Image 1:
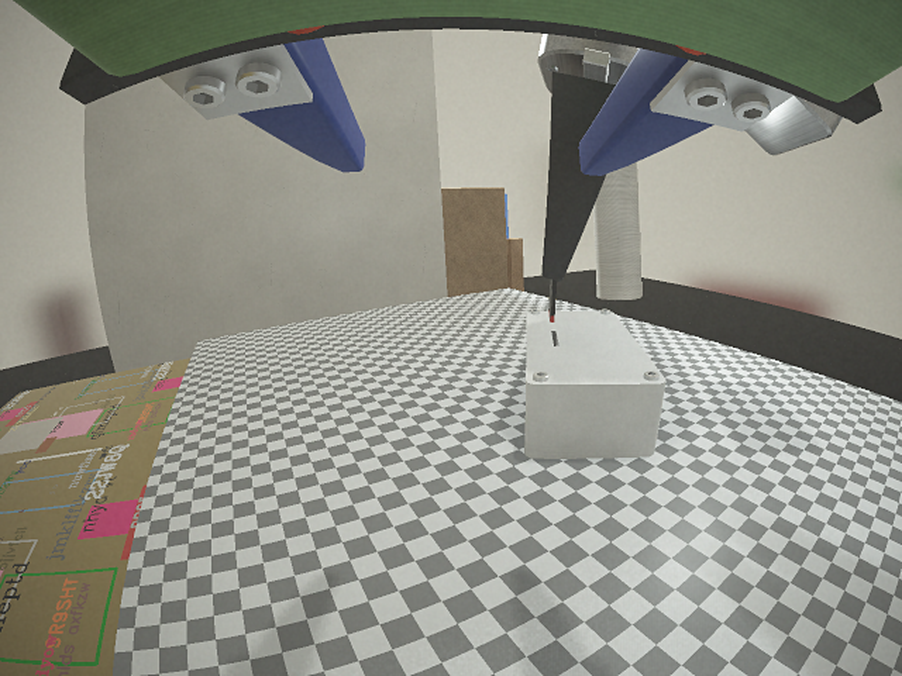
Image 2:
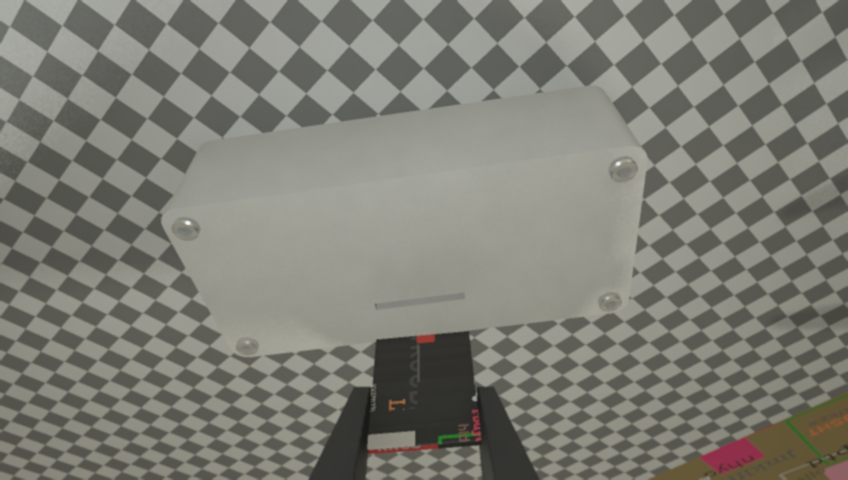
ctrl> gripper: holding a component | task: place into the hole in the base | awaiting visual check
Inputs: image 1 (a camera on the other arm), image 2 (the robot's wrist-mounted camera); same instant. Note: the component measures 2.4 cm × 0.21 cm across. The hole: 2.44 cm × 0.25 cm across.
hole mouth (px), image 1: [555, 338]
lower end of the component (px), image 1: [551, 316]
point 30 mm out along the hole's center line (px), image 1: [555, 277]
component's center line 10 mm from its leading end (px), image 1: [552, 295]
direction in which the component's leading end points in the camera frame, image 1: [-0.01, 0.96, 0.29]
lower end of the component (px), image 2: [422, 337]
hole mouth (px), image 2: [419, 301]
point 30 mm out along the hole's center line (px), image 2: [423, 395]
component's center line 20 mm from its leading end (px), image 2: [423, 401]
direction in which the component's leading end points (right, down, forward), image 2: [-0.01, -0.58, 0.81]
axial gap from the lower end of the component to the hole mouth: 1.10 cm
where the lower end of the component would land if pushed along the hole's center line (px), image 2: [421, 306]
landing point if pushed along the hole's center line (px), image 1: [550, 338]

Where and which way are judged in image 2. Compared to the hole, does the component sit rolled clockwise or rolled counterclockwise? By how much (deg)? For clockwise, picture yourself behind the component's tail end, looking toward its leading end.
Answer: clockwise, 1°

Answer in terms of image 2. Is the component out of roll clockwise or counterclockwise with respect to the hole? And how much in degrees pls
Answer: clockwise, 1°

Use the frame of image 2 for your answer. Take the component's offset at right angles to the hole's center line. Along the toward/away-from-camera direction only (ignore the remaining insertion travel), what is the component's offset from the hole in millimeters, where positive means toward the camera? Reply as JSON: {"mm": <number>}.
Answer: {"mm": -2.0}

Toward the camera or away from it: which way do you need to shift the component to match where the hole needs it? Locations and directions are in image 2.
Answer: Toward

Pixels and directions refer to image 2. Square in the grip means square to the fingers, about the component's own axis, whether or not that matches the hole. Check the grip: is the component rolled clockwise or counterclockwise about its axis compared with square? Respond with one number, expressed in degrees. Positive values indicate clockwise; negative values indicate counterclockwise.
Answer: -7

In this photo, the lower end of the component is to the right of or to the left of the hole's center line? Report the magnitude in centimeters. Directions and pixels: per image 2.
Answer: right, 0.04 cm

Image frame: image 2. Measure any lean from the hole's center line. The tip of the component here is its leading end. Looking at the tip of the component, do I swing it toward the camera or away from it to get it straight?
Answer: Toward

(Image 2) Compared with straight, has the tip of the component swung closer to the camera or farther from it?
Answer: farther

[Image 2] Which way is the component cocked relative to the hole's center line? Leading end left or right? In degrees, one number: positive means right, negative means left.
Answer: 1

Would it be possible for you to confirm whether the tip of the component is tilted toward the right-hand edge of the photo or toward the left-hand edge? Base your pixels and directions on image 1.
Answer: It is tilted toward the left-hand edge.
